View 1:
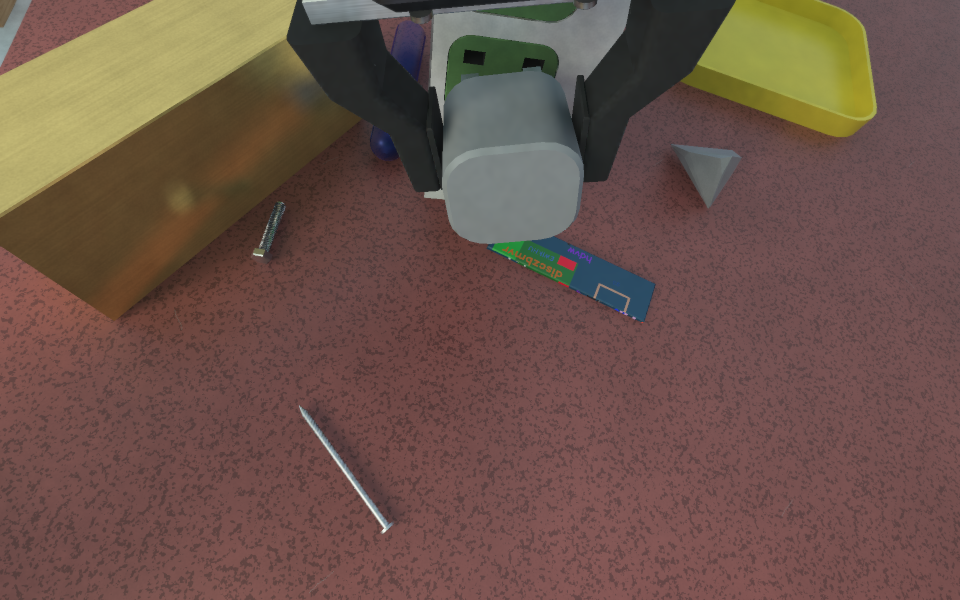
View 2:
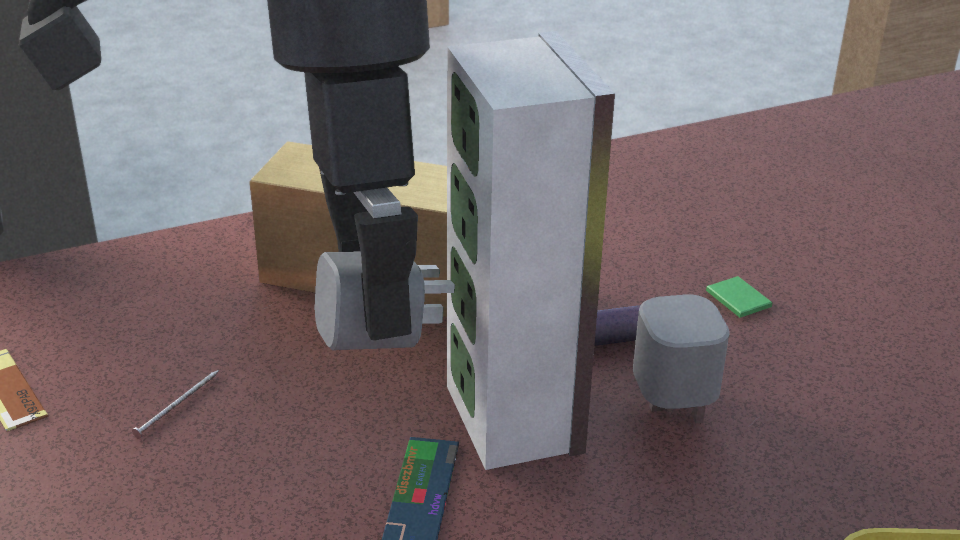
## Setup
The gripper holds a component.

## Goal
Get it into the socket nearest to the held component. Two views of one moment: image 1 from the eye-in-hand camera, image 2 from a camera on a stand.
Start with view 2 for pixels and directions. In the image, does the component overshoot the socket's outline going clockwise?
No.
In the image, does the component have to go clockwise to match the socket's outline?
Yes.
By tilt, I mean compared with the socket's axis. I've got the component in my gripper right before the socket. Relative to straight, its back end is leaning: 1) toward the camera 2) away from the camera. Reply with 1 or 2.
1
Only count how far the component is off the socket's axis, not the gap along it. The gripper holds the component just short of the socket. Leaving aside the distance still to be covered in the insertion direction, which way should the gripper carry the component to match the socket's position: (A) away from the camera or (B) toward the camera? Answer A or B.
A
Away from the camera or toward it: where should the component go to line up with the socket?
Away from it
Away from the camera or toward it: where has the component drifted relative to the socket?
Toward it
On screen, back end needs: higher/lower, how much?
Lower, 8°
